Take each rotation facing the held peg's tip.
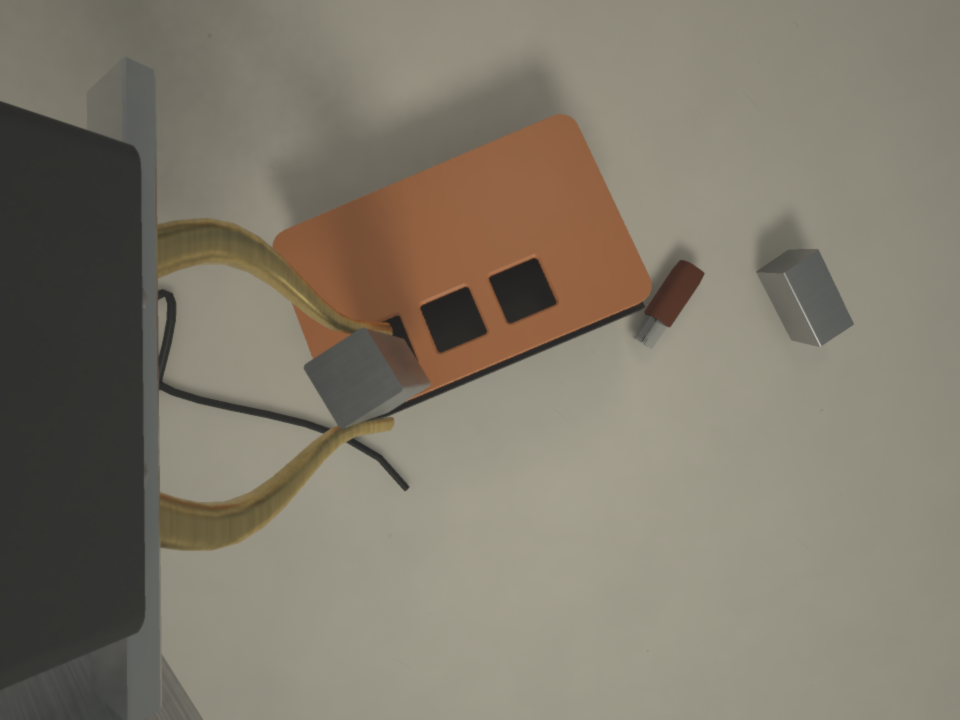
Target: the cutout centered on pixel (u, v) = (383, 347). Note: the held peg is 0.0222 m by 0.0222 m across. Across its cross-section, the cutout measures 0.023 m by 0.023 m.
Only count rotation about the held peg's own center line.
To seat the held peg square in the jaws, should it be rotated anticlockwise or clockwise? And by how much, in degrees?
anticlockwise, 30.8 degrees
